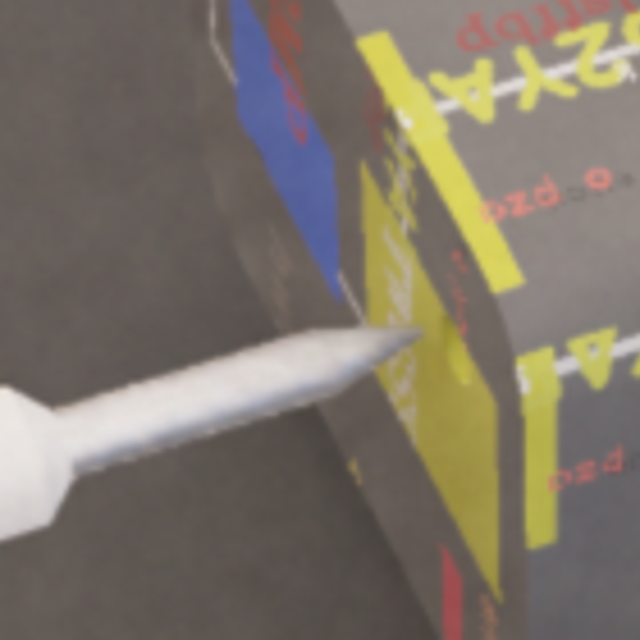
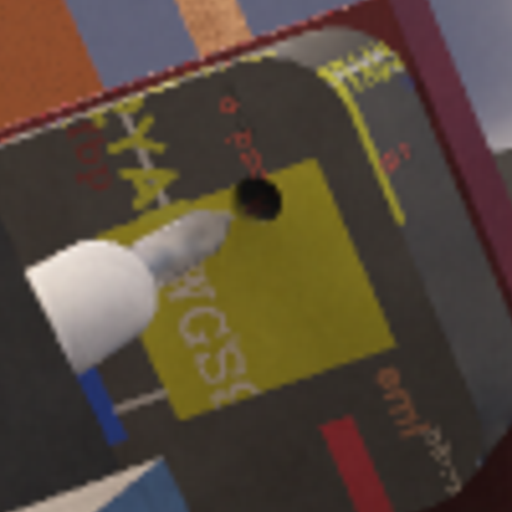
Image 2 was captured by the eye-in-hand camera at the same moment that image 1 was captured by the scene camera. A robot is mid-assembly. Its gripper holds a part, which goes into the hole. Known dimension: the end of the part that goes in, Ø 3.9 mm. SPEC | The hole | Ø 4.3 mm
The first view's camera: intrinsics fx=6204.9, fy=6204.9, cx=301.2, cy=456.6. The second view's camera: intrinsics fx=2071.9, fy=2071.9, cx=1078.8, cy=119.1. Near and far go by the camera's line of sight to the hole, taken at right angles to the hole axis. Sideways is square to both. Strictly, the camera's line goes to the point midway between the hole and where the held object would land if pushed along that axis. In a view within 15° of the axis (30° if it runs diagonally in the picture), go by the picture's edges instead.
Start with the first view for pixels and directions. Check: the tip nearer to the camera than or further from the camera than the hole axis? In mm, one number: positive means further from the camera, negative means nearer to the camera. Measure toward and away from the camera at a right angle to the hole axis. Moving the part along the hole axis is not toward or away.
1.7
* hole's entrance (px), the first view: (454, 349)
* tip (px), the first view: (421, 331)
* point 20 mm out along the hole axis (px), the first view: (126, 452)
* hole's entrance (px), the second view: (257, 200)
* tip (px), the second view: (229, 216)
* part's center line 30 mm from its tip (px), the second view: (64, 316)
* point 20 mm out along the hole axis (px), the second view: (158, 260)
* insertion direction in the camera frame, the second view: [-0.01, -0.19, 0.98]
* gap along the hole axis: 1.1 mm
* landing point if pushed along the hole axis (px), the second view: (234, 213)
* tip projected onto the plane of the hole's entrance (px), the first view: (439, 325)
